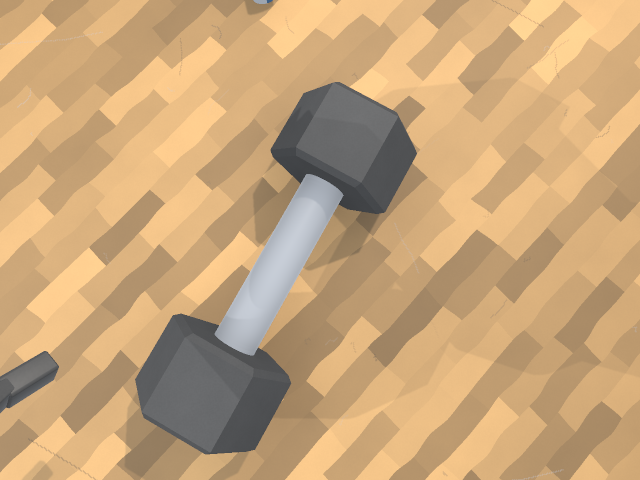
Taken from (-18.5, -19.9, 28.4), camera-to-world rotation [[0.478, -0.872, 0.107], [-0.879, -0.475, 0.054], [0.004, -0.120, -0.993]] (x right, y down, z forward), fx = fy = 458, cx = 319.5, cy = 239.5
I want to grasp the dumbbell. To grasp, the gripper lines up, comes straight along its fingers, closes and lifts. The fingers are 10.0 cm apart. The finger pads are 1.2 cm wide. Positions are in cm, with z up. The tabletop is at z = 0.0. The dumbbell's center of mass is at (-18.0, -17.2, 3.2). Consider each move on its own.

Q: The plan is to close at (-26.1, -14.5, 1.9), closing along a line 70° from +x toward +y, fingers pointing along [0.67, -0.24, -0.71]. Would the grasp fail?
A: Yes.

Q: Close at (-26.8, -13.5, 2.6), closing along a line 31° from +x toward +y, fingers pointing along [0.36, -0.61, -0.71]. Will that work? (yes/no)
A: no
